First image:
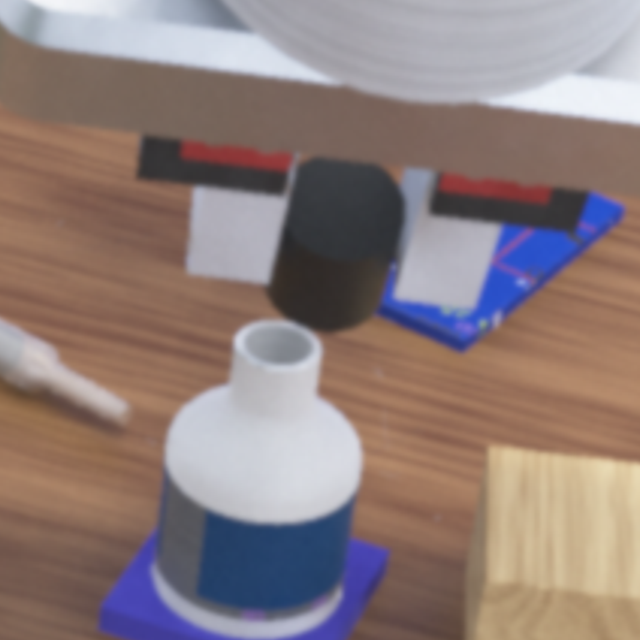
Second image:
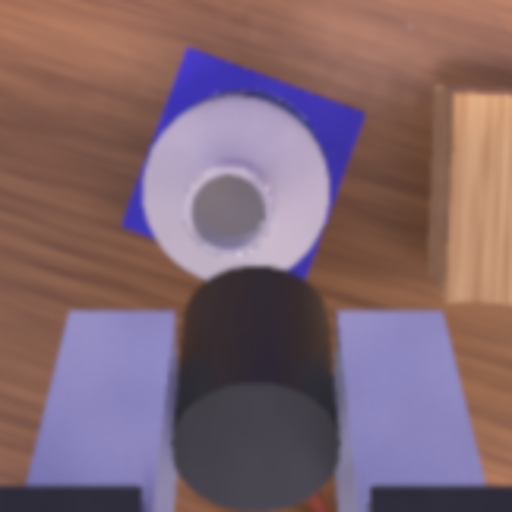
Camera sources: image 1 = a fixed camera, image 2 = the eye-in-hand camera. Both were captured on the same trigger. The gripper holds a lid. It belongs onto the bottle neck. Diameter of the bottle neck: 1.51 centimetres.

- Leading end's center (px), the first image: (323, 280)
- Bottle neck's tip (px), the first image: (278, 344)
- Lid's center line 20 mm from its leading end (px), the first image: (340, 216)
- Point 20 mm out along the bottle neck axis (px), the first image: (291, 249)
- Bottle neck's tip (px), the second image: (228, 211)
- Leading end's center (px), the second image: (255, 323)
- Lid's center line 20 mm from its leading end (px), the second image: (255, 430)
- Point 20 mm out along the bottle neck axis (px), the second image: (219, 235)
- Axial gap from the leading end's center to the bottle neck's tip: 22 mm
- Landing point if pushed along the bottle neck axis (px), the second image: (260, 286)
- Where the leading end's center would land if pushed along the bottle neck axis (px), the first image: (308, 387)

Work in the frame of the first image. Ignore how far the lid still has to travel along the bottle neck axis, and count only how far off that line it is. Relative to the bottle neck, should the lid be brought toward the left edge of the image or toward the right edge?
It should be brought toward the left edge.

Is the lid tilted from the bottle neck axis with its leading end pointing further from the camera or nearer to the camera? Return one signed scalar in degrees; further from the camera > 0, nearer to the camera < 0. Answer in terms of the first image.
24.1

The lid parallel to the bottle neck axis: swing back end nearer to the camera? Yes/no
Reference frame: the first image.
No

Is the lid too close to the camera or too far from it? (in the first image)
Too close

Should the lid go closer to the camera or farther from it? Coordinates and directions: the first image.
Farther
